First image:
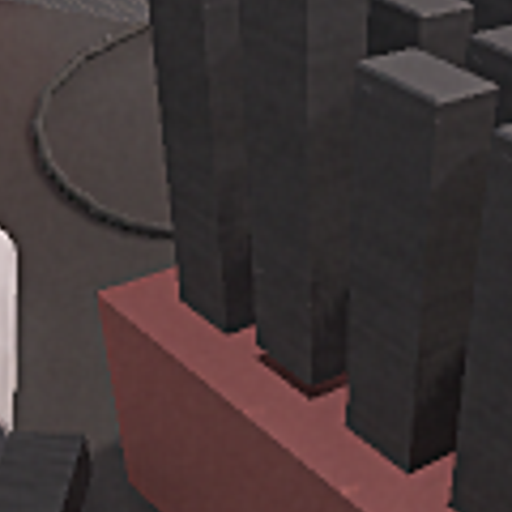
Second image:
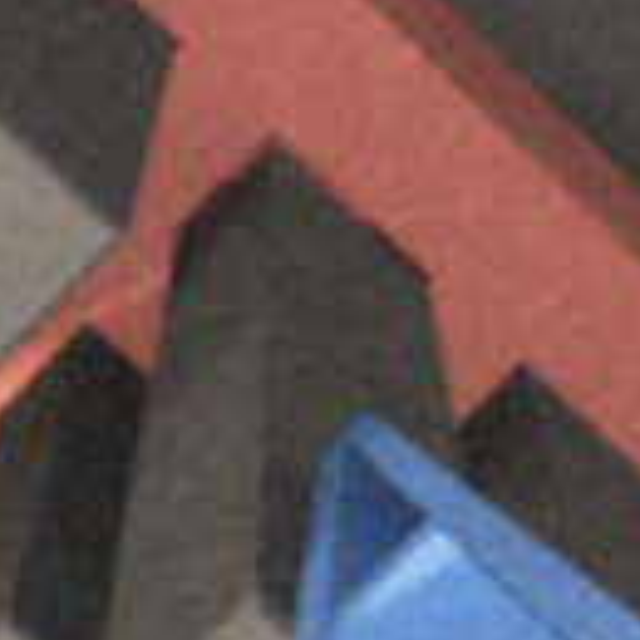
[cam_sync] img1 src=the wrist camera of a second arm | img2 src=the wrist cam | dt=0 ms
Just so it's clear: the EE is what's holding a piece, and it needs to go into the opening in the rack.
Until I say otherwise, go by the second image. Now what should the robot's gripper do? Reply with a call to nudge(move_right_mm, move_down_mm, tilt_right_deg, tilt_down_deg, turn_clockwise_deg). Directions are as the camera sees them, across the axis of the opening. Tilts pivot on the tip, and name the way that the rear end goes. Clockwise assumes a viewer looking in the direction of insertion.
nudge(0.0, 0.0, 0, 0, 0)
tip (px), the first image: (307, 359)
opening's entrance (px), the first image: (307, 368)
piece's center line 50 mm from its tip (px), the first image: (302, 51)
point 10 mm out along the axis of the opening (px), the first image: (306, 317)
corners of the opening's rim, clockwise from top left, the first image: (254, 357), (304, 338), (361, 379), (310, 400)
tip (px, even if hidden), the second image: (302, 263)
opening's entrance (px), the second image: (302, 256)
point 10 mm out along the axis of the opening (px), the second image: (302, 292)
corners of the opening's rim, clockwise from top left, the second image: (272, 126), (436, 279), (332, 384), (168, 234)
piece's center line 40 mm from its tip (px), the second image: (304, 437)
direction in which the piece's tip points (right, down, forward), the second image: [0.00, -0.18, 0.98]
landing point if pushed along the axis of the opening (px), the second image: (302, 257)
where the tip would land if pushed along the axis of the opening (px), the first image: (307, 368)
